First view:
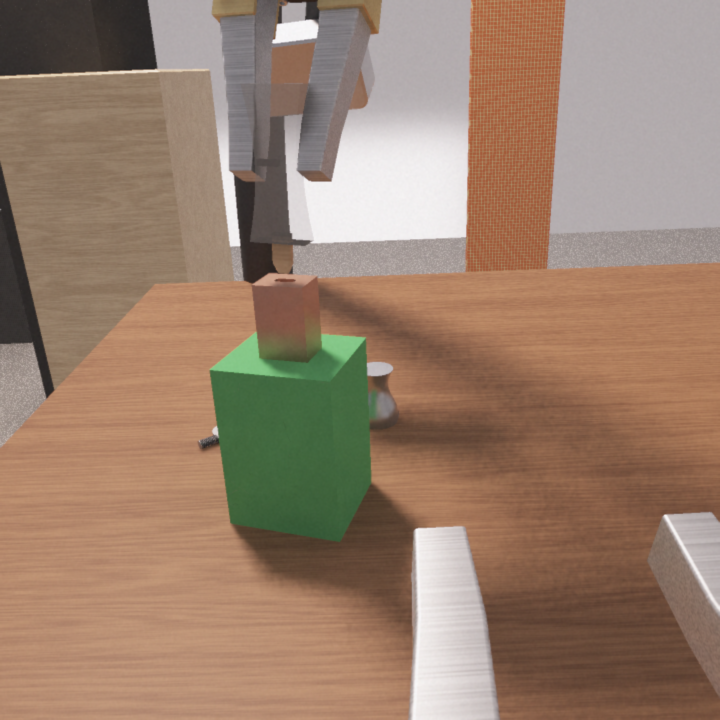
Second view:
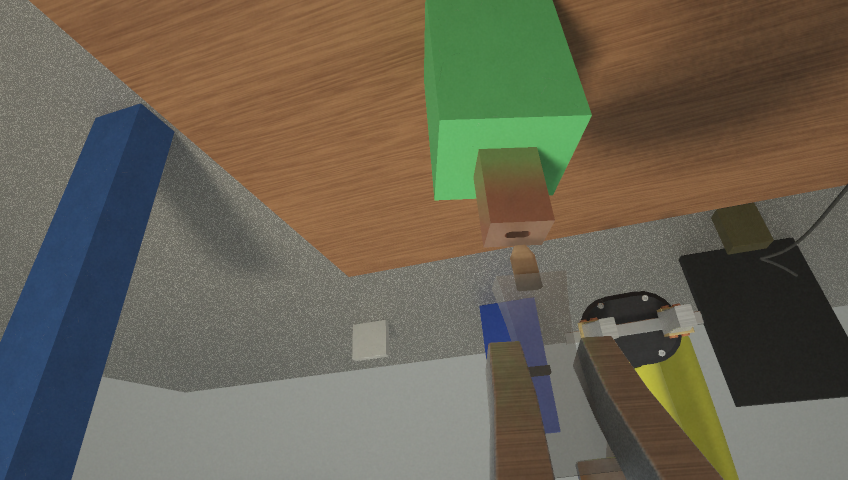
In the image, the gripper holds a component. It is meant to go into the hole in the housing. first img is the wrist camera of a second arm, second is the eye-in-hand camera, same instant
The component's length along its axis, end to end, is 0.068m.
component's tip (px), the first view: (283, 272)
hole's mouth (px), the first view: (285, 280)
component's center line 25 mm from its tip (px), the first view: (280, 208)
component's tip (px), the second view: (519, 246)
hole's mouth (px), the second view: (517, 234)
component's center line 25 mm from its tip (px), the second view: (536, 316)
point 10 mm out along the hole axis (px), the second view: (522, 261)
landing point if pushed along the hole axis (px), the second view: (518, 237)
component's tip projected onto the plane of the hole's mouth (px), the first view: (284, 281)
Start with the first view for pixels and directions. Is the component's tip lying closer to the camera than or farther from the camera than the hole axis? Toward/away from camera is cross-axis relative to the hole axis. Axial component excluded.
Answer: closer
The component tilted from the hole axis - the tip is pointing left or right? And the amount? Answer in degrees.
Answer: 2° left
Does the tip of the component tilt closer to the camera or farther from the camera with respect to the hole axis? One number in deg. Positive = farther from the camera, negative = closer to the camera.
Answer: 0
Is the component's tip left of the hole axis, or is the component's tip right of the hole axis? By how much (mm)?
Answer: 0.3 mm left
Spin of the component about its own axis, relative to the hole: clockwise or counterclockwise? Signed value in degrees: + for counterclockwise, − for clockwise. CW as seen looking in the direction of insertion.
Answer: 0
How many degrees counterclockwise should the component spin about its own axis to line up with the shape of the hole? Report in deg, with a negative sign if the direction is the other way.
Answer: 0
